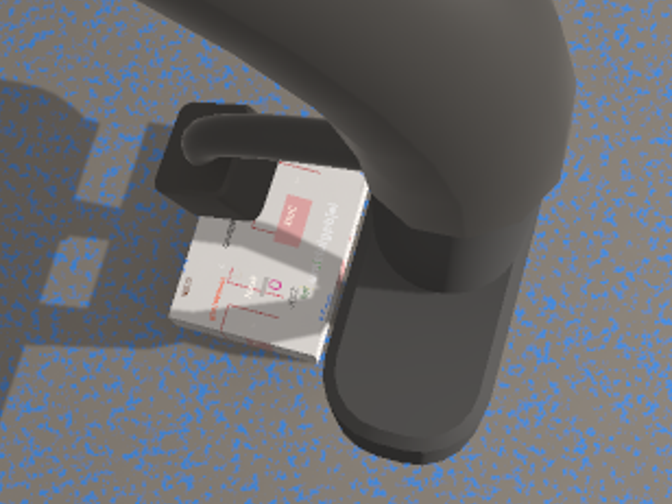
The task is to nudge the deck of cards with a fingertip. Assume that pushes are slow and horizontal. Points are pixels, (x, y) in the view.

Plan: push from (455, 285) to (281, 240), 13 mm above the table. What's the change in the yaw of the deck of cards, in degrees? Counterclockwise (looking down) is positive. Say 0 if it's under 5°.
0
